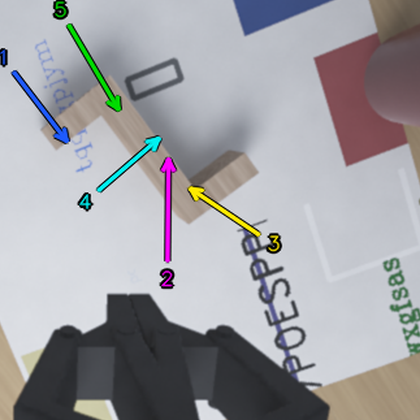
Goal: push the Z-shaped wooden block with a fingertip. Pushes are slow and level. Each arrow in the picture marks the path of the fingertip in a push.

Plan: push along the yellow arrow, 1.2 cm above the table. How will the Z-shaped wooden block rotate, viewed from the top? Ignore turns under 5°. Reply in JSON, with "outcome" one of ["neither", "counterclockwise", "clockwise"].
{"outcome": "neither"}
